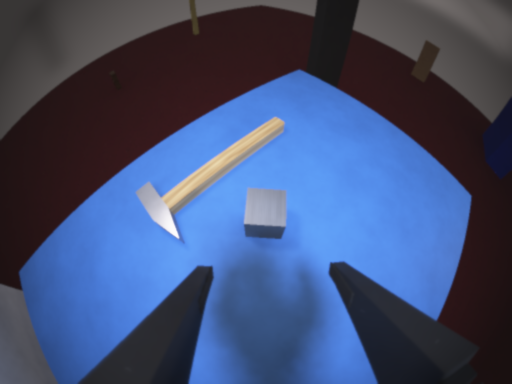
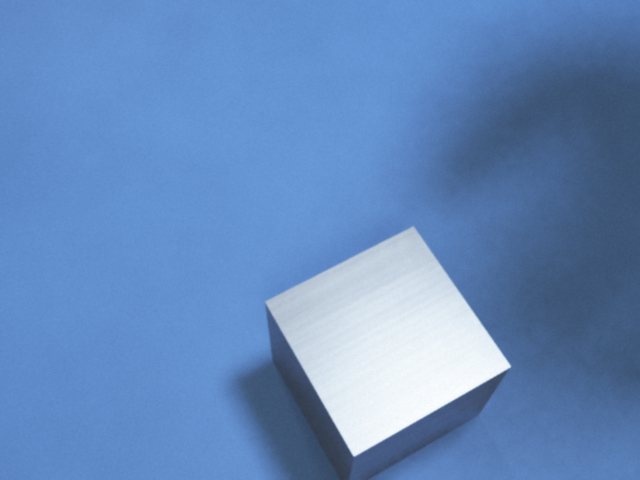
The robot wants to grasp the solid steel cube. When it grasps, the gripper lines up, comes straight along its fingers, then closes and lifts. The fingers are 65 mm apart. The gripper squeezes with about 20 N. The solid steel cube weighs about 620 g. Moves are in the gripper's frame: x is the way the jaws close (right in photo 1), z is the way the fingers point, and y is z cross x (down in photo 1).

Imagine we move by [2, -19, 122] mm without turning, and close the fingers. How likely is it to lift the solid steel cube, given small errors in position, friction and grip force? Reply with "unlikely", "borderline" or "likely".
borderline

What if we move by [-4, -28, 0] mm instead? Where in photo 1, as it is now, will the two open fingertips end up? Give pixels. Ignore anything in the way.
[200, 224] and [327, 222]

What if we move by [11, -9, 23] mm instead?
[236, 241] and [334, 237]
